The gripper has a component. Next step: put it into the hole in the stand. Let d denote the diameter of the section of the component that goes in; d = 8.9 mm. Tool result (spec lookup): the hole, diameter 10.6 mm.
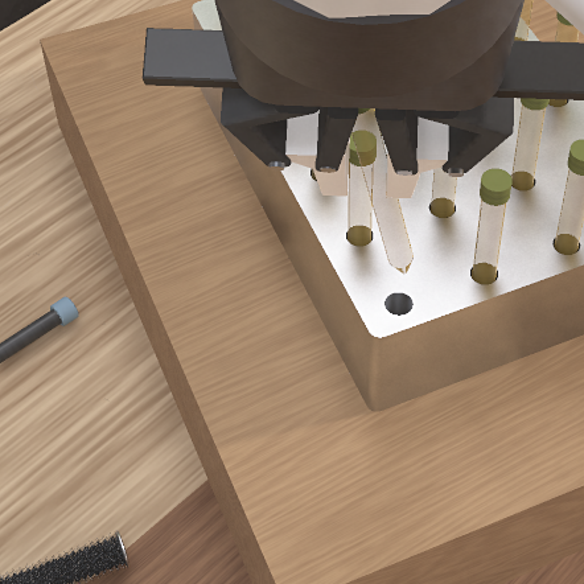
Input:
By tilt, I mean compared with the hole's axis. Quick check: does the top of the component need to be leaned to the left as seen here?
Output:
No.

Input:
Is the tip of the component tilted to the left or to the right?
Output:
The tip is tilted to the right.

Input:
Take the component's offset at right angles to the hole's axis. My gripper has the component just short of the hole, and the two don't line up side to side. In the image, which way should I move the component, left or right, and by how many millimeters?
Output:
Left, 1 mm

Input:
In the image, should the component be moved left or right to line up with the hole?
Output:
Left

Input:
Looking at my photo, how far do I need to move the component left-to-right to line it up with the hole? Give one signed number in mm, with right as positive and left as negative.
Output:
-1 mm

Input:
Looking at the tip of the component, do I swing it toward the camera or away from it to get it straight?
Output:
Toward

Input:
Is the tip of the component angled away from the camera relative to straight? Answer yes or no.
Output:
yes

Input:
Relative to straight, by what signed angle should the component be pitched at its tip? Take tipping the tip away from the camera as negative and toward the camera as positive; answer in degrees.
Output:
+2°

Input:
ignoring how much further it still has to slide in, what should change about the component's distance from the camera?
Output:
make it farther
